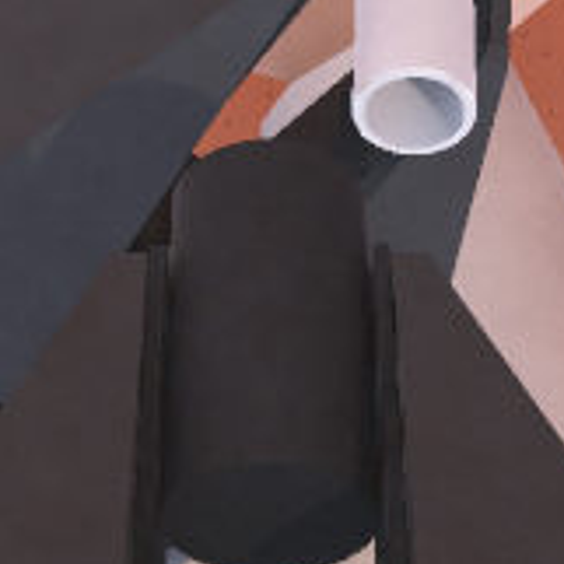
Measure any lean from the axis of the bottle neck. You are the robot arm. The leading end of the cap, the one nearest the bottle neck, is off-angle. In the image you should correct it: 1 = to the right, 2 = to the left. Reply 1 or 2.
1
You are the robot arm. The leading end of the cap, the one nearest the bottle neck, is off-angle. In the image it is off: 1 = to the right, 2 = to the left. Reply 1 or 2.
2
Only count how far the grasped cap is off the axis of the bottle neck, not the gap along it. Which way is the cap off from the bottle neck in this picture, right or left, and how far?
Left, 12.1 mm
